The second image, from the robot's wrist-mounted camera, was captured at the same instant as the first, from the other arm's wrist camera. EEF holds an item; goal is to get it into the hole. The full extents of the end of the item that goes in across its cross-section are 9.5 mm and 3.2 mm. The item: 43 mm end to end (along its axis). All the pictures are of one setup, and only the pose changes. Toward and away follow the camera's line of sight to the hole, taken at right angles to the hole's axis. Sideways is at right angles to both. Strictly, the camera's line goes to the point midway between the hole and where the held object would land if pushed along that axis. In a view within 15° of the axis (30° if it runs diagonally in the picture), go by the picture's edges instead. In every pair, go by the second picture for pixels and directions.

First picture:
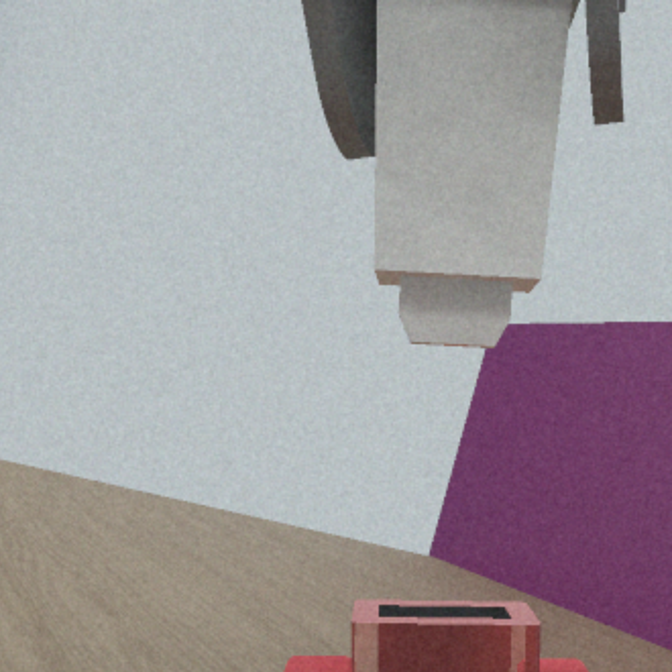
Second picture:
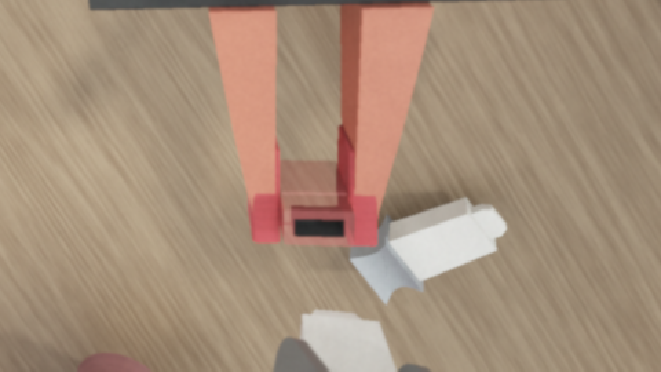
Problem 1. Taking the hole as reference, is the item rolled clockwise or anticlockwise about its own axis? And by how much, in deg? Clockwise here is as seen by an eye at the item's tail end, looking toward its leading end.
Clockwise, 2 deg
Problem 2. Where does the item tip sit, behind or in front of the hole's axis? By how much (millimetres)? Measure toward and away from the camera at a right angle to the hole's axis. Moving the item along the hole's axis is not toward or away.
Behind, 4.7 mm
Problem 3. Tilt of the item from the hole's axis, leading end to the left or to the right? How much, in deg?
Right, 2 deg

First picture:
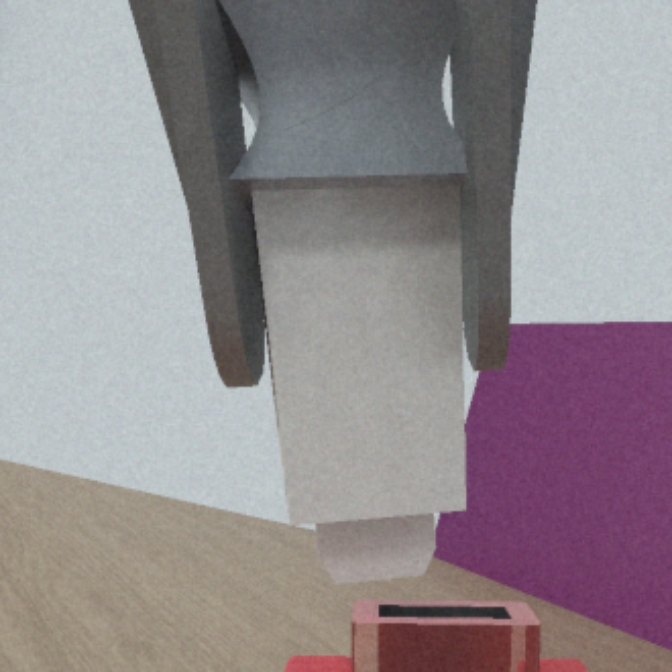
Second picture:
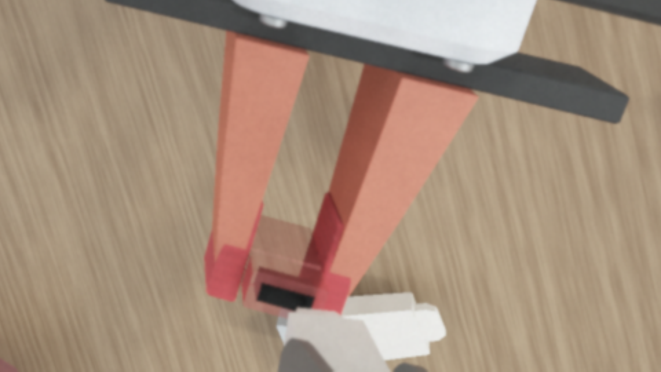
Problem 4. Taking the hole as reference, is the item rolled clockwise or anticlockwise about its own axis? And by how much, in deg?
Anticlockwise, 8 deg
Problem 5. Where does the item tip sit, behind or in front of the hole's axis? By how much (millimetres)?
Behind, 2.2 mm
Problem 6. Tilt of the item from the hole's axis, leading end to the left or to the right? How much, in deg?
Left, 5 deg

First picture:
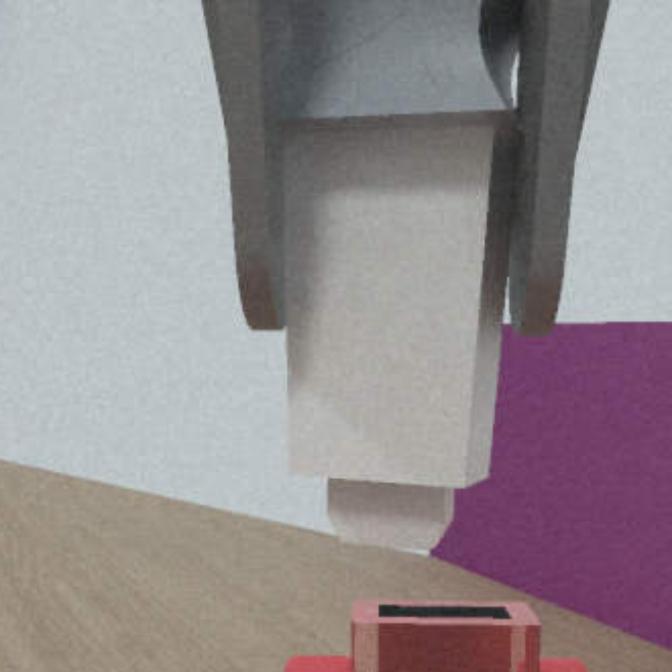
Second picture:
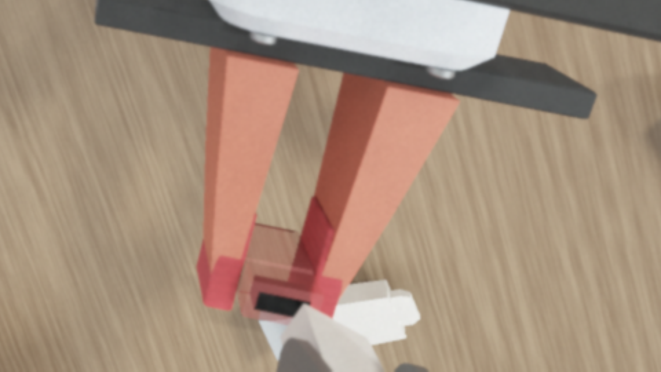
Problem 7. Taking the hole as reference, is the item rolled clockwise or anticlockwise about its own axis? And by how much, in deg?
Clockwise, 18 deg
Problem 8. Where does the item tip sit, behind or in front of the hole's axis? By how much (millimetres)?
In front, 0.3 mm

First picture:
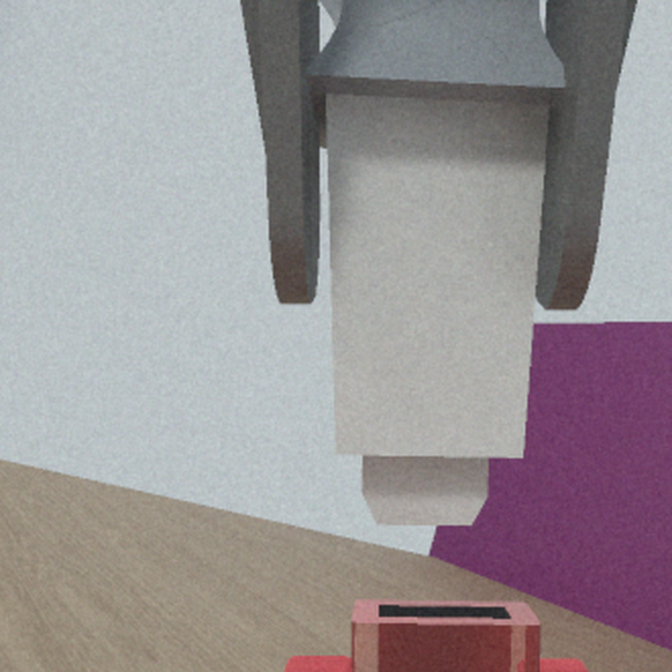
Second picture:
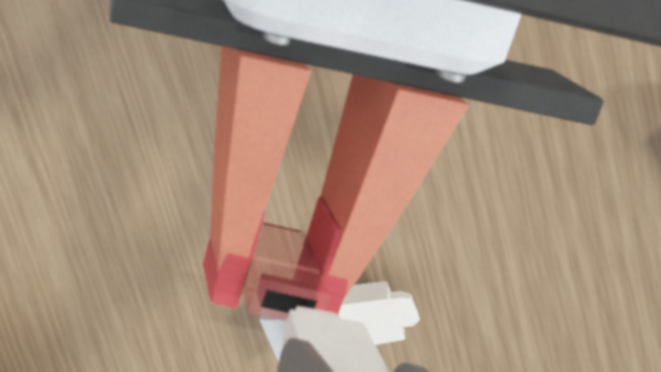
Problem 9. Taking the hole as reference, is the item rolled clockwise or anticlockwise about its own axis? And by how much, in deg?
Anticlockwise, 3 deg
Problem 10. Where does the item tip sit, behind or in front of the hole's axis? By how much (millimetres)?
In front, 2.6 mm
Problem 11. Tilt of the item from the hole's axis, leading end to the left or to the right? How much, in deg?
0 deg

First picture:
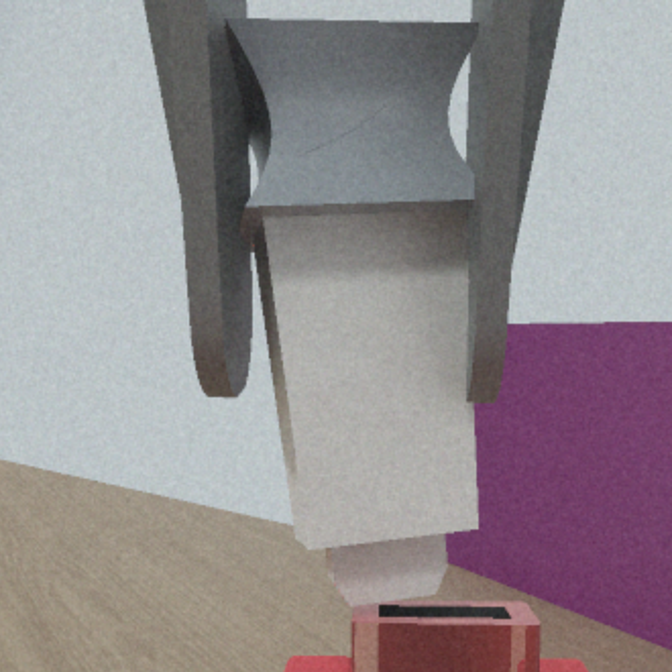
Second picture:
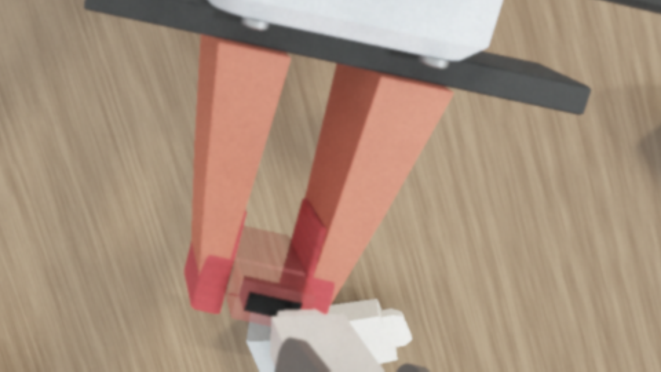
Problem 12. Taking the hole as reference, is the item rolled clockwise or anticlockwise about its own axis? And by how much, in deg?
Anticlockwise, 13 deg
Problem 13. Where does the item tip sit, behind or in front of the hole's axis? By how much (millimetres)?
Behind, 2.5 mm
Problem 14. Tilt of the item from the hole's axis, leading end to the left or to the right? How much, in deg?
Left, 5 deg
